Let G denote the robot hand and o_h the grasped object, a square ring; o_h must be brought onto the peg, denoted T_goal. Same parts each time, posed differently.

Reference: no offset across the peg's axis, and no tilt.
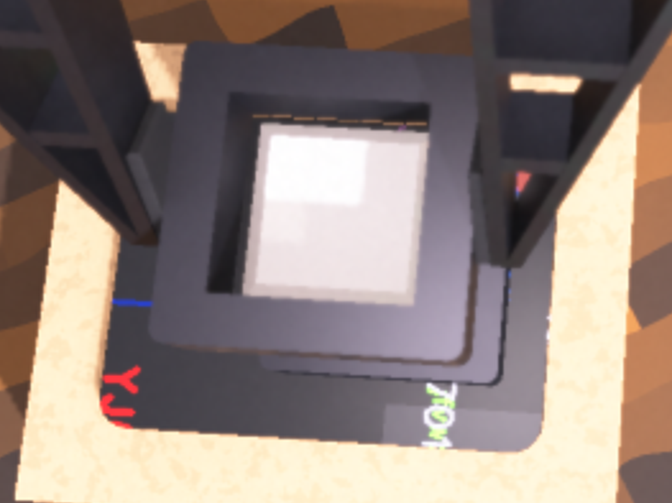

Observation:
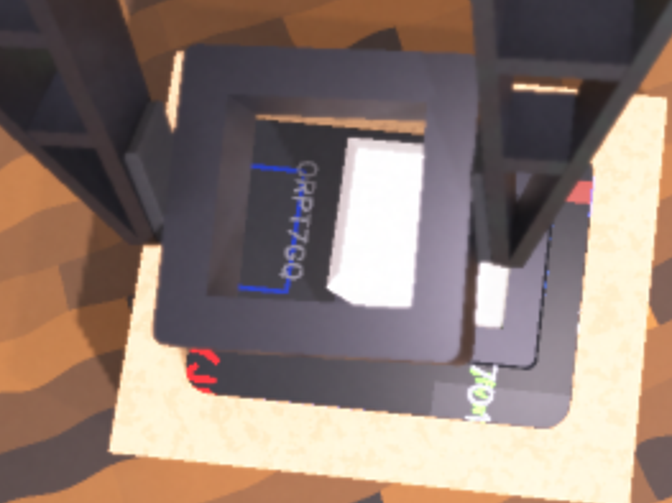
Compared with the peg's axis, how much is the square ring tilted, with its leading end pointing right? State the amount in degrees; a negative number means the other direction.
4
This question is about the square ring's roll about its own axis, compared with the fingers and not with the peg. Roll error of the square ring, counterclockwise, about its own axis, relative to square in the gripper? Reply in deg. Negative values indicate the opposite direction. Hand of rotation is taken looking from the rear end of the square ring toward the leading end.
0
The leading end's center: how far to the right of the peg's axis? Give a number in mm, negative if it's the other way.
-4.0
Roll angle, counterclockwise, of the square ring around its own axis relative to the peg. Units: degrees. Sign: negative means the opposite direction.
2
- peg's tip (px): (411, 216)

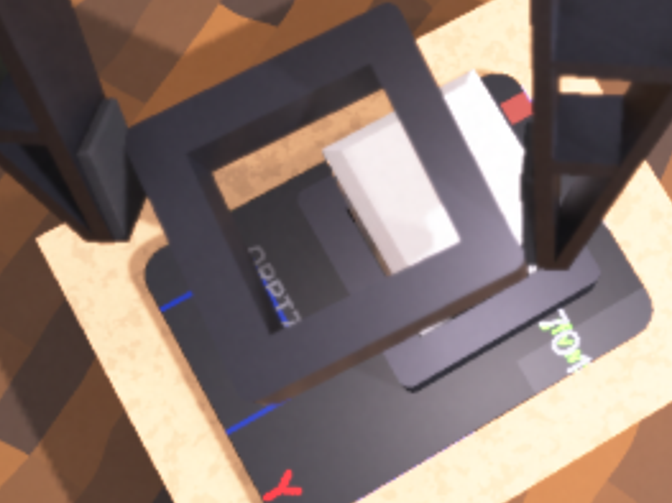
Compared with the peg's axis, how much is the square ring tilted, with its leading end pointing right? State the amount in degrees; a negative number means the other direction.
6
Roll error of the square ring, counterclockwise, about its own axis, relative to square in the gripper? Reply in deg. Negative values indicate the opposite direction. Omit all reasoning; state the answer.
31
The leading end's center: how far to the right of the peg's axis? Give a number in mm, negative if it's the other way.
-12.4
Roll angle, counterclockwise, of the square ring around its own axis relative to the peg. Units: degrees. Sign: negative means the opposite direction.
-4
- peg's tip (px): (440, 176)

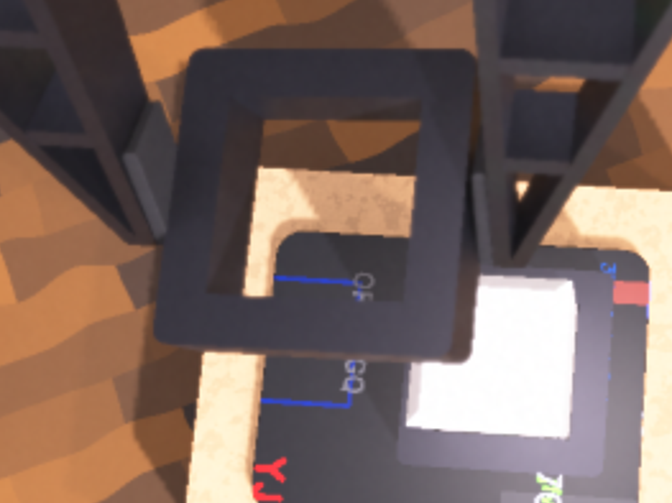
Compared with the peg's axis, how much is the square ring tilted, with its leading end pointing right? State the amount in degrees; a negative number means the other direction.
9
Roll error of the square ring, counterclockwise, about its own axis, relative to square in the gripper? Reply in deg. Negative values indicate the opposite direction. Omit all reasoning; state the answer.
0
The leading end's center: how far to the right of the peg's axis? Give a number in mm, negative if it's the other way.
-13.9
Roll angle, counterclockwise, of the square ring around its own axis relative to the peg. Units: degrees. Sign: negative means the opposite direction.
0
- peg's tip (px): (487, 350)

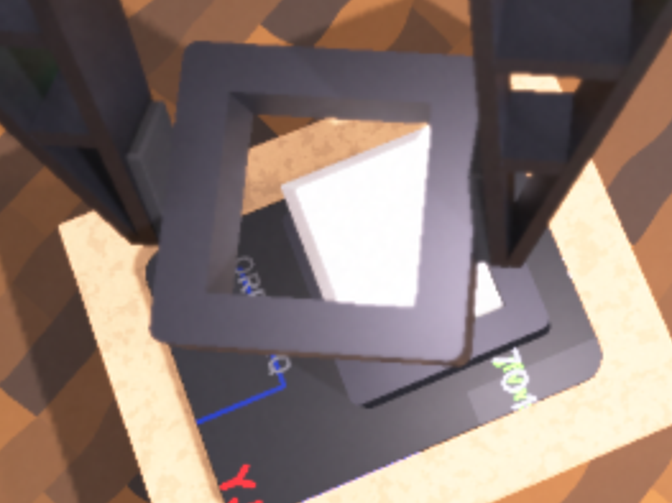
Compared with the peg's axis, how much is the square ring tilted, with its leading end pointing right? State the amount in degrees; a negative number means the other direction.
1
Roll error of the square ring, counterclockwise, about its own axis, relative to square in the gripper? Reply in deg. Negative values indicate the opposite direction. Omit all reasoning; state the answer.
0
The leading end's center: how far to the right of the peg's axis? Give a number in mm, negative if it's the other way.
-1.2
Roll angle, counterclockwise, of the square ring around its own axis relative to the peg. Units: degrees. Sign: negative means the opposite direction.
-27
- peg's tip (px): (379, 222)

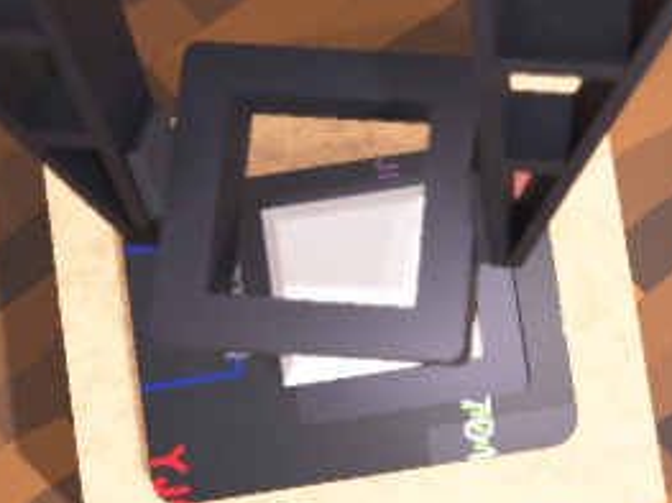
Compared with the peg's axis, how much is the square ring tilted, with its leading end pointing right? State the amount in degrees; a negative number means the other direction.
1
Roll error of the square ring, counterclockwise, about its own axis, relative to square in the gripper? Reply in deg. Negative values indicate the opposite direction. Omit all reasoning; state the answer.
0
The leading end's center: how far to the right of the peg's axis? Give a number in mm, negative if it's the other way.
-1.3
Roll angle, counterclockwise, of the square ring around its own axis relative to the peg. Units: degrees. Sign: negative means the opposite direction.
-12
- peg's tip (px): (357, 282)

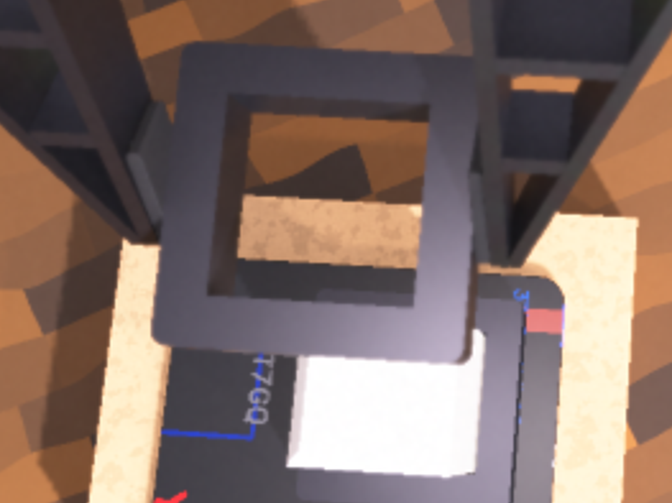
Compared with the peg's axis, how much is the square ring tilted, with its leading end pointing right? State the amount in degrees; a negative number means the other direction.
0
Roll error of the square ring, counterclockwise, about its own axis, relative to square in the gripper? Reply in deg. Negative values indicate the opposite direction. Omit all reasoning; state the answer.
0
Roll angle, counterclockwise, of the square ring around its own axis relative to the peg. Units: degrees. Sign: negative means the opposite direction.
0
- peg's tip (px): (372, 388)

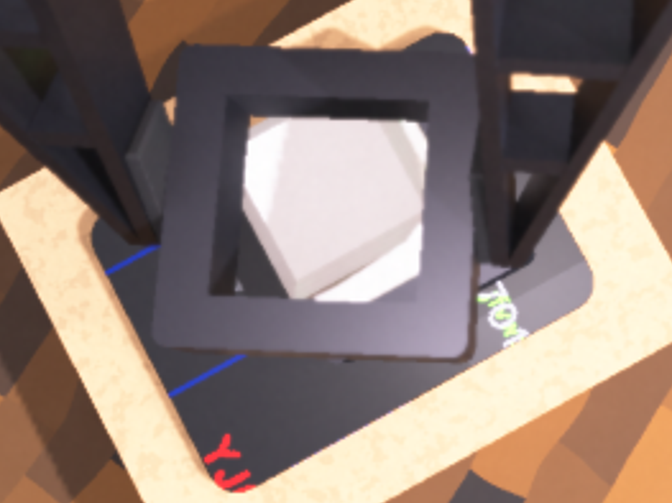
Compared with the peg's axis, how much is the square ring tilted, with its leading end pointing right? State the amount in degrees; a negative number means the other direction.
0
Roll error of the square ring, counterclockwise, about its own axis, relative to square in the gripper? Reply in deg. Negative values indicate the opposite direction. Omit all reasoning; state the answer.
1
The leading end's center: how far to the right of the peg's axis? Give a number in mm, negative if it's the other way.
2.2
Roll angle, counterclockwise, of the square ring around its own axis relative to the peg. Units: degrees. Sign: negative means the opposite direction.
-31
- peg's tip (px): (326, 181)
